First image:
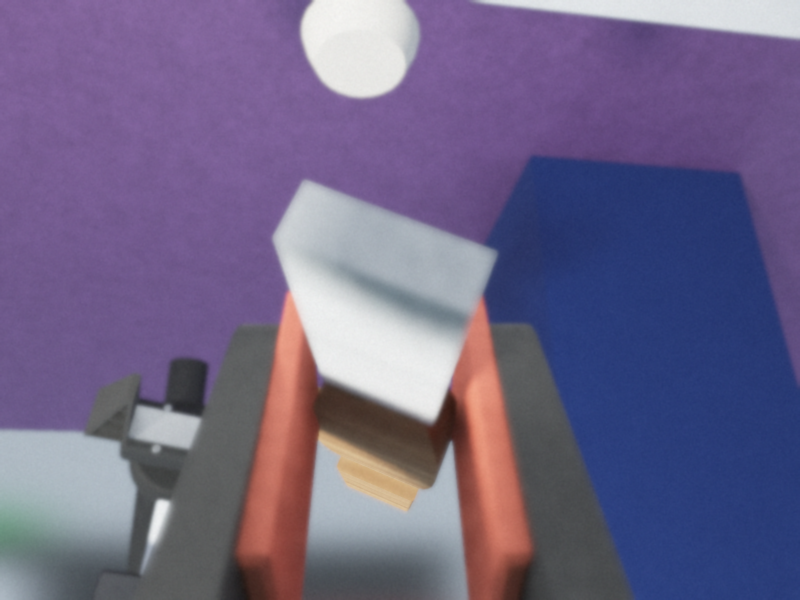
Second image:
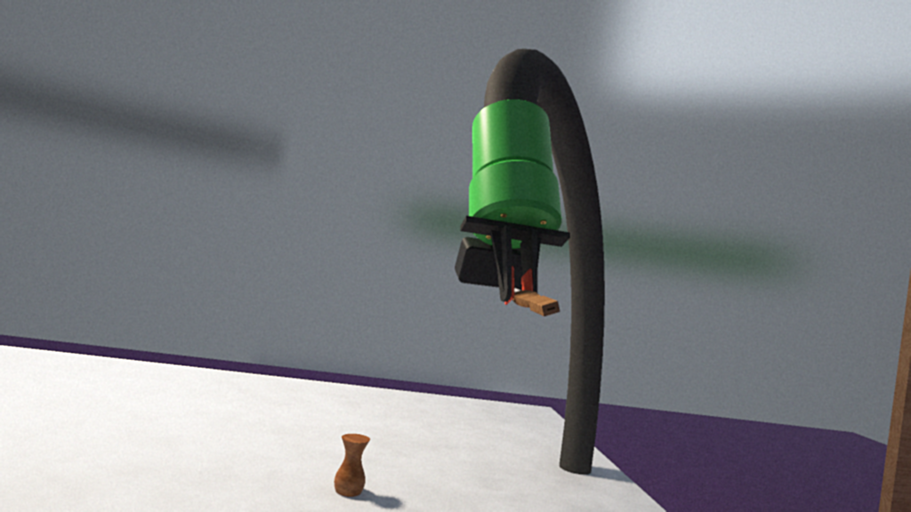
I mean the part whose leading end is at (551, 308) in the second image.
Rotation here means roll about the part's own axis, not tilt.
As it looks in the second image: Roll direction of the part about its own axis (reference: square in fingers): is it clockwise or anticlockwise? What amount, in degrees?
23° anticlockwise

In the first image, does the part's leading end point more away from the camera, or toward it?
away

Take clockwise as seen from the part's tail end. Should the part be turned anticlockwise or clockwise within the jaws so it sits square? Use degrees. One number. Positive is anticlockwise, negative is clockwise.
23
